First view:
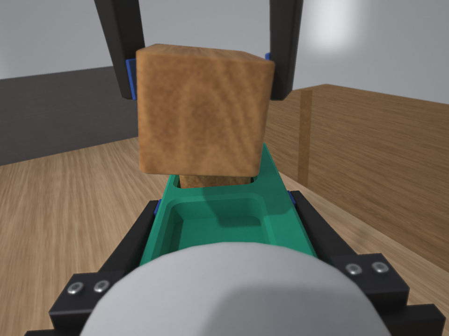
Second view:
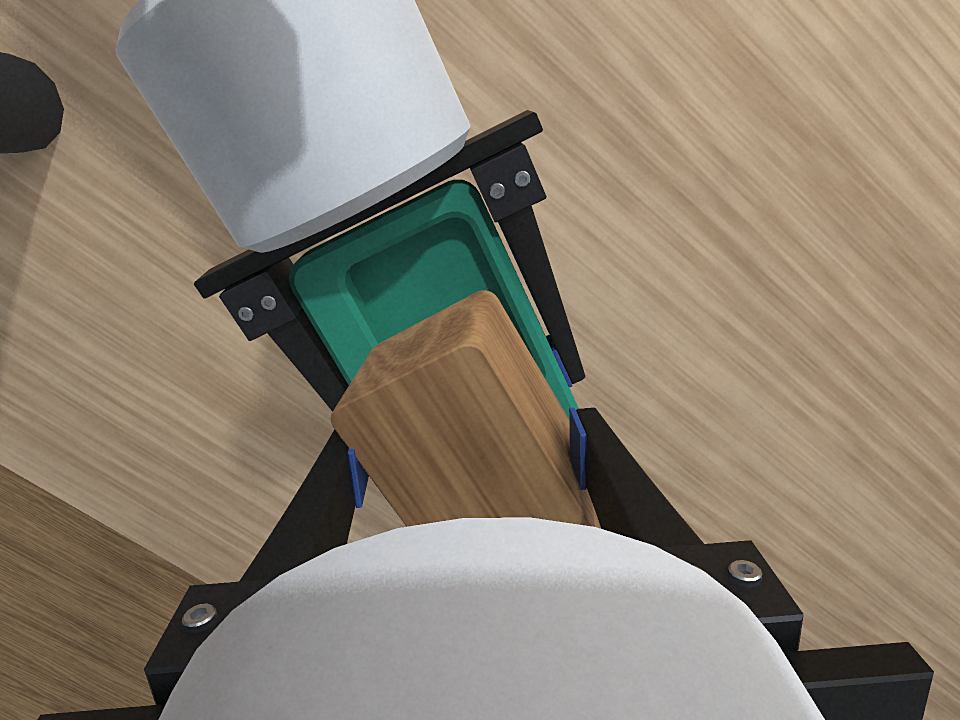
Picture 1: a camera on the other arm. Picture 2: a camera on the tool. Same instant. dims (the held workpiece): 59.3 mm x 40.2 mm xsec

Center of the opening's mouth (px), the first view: (214, 233)
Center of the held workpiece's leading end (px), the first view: (198, 145)
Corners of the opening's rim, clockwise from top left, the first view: (172, 199), (258, 193), (283, 288), (145, 297)
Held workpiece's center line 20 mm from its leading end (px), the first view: (201, 96)
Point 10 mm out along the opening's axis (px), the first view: (212, 213)
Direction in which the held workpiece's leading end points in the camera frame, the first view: [-0.09, 0.91, 0.40]
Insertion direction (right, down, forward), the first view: [0.06, 0.91, 0.40]
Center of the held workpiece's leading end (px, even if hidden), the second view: (480, 405)
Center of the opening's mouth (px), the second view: (445, 330)
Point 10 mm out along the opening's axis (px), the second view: (444, 340)
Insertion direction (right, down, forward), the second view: [-0.04, -0.35, 0.93]
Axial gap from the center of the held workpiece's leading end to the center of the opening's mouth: 34.3 mm
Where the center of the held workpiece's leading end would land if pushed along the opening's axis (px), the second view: (476, 362)
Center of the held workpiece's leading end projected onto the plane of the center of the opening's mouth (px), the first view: (205, 215)
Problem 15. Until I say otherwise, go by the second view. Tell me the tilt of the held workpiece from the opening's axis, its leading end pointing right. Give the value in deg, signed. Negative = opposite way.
8
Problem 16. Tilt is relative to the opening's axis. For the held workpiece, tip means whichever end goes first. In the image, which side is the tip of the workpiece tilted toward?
Right
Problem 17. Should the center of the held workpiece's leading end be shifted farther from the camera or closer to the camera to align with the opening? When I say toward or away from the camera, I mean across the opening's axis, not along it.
Closer
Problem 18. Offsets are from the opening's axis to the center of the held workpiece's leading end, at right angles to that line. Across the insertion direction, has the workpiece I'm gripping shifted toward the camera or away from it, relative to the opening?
It has shifted away from the camera.
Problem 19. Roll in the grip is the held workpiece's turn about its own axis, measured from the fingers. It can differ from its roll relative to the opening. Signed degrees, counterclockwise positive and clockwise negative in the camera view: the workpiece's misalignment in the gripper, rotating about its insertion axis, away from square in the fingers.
27°
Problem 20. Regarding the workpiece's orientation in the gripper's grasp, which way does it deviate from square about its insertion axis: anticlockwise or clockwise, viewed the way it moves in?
Anticlockwise
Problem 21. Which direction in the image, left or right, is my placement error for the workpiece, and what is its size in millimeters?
Right, 9.7 mm
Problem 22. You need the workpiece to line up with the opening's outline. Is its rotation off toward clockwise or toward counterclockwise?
It's off toward counterclockwise.
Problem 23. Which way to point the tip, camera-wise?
Away from the camera.
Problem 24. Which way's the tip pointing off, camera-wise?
Toward the camera.
